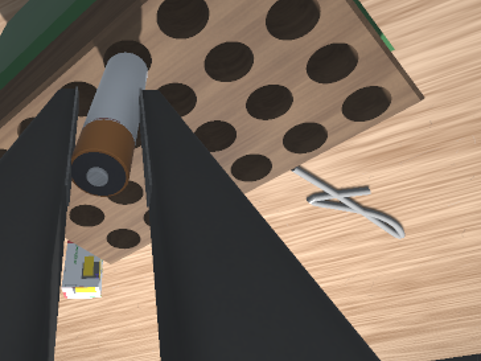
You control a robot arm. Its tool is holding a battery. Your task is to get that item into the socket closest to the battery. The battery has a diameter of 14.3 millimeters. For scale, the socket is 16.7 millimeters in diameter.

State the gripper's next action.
Tilt the battery's rear end 7.6 degrees right and 6.2 degrees farther from the camera, pivoting on its tip. Move the battery 2 mm closer to the camera. Then push it straight in.
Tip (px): (126, 70)
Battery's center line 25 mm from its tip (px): (115, 112)
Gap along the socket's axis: 3 mm
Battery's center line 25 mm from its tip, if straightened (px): (126, 120)
